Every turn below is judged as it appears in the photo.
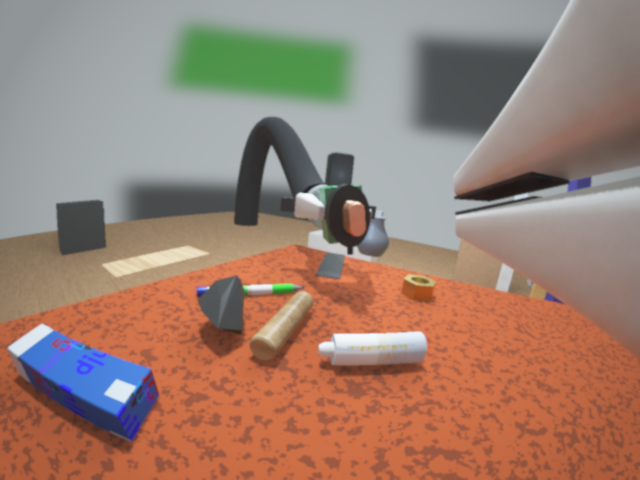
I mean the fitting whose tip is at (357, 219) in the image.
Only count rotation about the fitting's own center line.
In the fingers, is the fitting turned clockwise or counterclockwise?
Counterclockwise
